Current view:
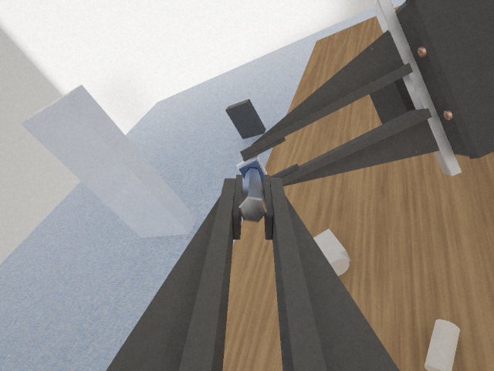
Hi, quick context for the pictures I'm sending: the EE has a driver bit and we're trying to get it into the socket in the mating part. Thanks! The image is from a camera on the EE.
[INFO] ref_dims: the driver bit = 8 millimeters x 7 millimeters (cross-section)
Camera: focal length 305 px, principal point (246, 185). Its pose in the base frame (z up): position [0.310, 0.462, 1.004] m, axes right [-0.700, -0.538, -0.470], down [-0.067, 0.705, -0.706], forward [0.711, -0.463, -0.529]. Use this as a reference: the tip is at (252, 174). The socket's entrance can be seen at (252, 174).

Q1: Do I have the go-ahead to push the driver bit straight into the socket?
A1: Not yet. Twist the driver bit 7 deg anticlockwise, as seen from its back end. Then guide it straight in.
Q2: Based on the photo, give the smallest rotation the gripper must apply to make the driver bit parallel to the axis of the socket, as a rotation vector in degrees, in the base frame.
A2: [0, 0, 0]
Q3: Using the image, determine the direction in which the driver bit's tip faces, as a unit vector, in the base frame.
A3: [0.70, -0.57, -0.43]
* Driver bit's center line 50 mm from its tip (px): (252, 189)
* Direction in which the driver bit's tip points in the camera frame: [0.02, -0.15, 0.99]
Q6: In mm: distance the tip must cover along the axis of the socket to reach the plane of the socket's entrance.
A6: Unclear when looking along the axis: probably 0 to 16 mm. A side view would settle it.
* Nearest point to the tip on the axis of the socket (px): (252, 174)
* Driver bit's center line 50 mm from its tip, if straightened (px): (252, 189)
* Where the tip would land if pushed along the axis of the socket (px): (252, 174)
